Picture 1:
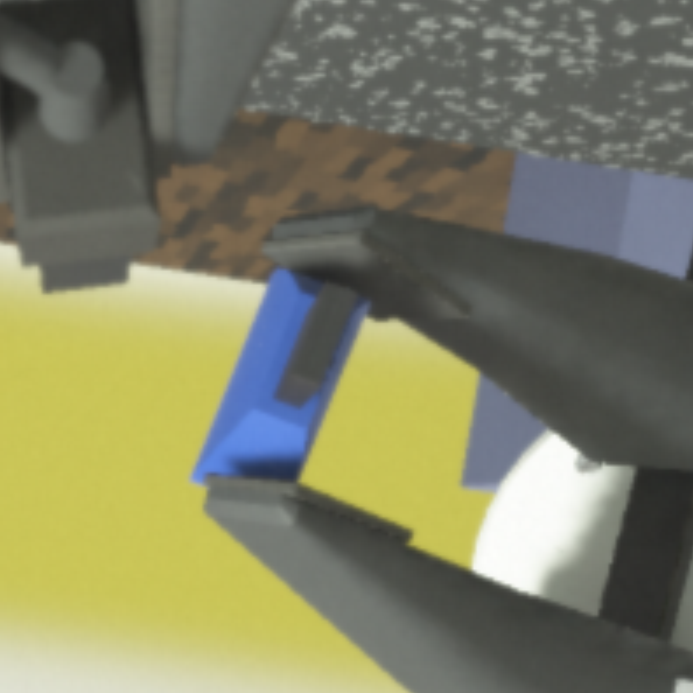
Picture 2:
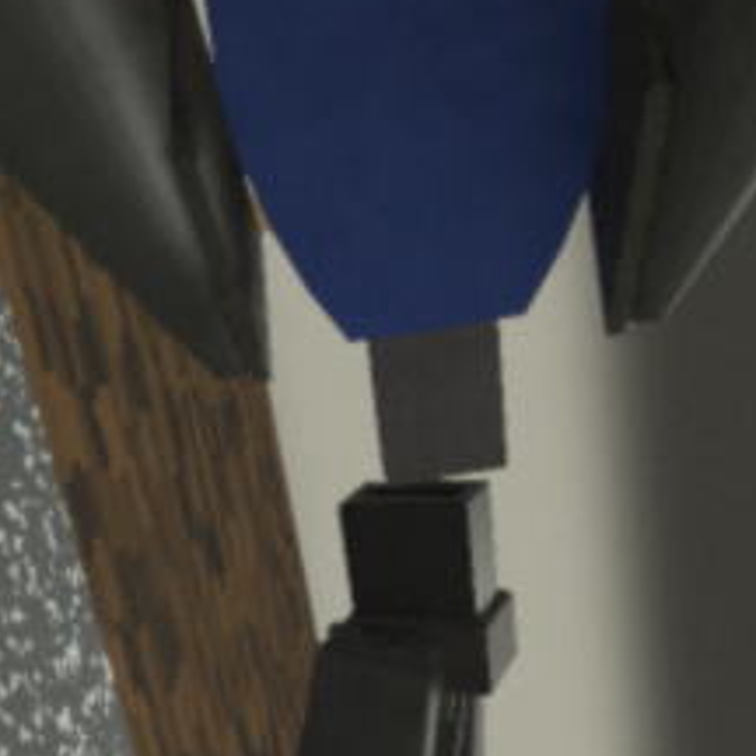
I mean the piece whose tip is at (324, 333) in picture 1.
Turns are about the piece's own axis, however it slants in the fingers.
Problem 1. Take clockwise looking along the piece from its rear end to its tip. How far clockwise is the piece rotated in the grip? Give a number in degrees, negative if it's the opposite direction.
-7
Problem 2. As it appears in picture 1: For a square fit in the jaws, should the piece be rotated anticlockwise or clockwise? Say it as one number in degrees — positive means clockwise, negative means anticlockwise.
-7
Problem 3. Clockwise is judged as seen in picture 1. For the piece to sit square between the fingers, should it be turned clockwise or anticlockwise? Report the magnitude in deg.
anticlockwise, 7 deg
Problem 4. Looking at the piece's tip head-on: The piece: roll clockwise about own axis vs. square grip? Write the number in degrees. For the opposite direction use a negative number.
7
